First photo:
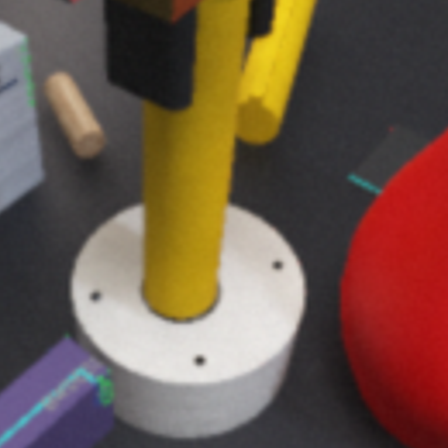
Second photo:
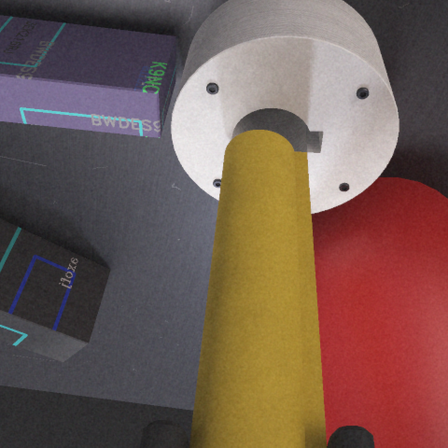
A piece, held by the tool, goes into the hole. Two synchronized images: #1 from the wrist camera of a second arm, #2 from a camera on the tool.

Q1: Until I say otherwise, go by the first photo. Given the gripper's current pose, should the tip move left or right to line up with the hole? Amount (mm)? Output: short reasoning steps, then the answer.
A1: Tip at (179, 287), hole at (181, 290)
Gap along the axis ≈ 7.2 mm
Pushed straight in, it lands at (179, 300)
Its miss has a component of 1.4 px left
Scale that way ≈ 2.93 px/mm
Offset = 1.4 / 2.93 = 0.5 mm
Answer: 0.5 mm right

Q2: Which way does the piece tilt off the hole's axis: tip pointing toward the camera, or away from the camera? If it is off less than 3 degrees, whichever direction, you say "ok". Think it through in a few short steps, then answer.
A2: Tip at (179, 287)
50 mm back along its center line: (185, 181)
If it were straight, that would be at (185, 181)
The difference has a component of 0.0 px away from the camera
At about 2.47 px/mm, that's 0.0 / 2.47 = 0.0 mm
Its tail end leans asin(0.0 / 50) = 0° that way
Answer: ok

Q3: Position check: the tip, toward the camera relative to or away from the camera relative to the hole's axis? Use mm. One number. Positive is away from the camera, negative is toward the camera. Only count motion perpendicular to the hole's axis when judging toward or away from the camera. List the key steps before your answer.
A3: The first photo: tip at (179, 287), hole at (181, 290)
The second photo: tip at (259, 157), hole at (271, 140)
Let g be the gap along the axis, d the offset away from the first photo's camera, and s the offset to the right in the first photo
s ≈ -0.5 mm
In the first photo it looks 0.8 mm out along the axis: 0.61 g + 0.8 d = 0.8
In the second photo it looks 6.0 mm out along the axis: 0.63 g - 0.4 d + 0.67 s = 6.0
Solving: g = 7.2 mm, d = -4.5 mm
Answer: -4.5
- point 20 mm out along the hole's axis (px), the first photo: (183, 252)
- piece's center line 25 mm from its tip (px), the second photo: (257, 210)
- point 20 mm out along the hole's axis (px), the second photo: (270, 179)
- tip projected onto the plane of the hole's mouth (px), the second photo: (260, 144)
